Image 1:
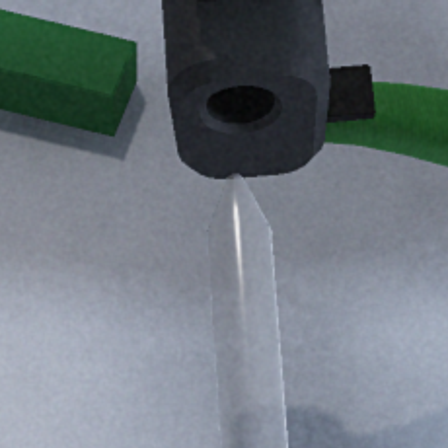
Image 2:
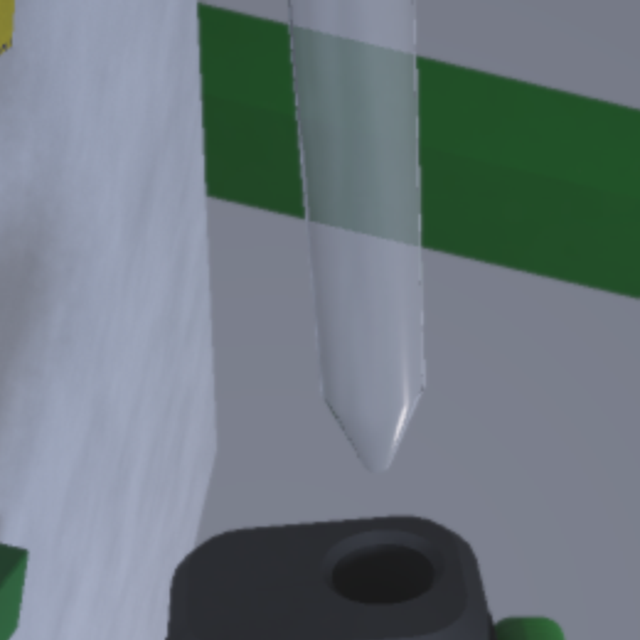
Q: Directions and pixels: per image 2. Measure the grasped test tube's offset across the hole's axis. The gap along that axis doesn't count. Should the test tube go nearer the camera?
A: Yes
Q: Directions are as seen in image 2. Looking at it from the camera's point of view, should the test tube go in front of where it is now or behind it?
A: front
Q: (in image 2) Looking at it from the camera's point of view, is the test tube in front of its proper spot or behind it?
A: behind
